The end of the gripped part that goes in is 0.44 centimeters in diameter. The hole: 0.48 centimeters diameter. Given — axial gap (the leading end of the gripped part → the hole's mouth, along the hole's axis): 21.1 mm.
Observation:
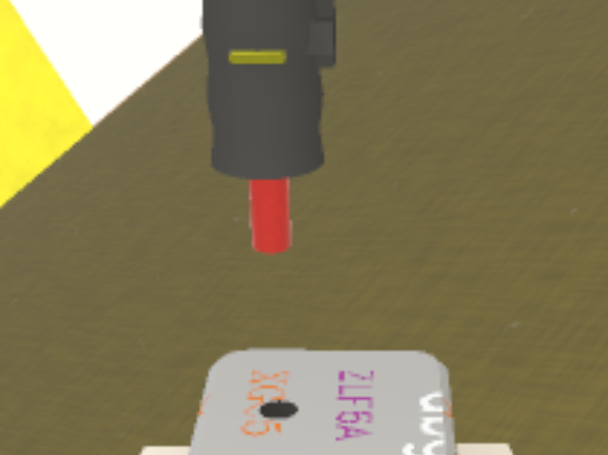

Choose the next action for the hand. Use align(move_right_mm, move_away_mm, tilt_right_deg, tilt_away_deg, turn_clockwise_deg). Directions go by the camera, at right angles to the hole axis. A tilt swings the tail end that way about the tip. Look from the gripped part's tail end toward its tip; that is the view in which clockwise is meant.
align(0.0, -0.1, 0, 0, 0)
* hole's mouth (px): (278, 409)
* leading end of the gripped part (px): (271, 246)
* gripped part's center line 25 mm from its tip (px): (261, 12)
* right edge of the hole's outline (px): (297, 409)
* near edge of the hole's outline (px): (279, 419)
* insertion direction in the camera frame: [0.01, 0.82, 0.57]
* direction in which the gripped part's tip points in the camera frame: [0.01, 0.82, 0.57]
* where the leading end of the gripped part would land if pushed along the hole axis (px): (278, 409)
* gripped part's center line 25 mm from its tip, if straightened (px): (261, 12)
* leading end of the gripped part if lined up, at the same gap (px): (271, 246)
